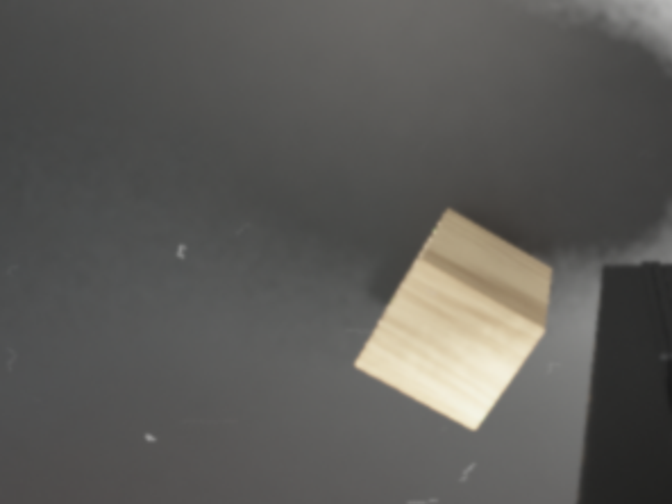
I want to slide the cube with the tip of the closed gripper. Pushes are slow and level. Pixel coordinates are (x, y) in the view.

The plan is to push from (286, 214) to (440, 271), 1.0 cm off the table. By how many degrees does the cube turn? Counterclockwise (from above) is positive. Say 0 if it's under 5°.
-21
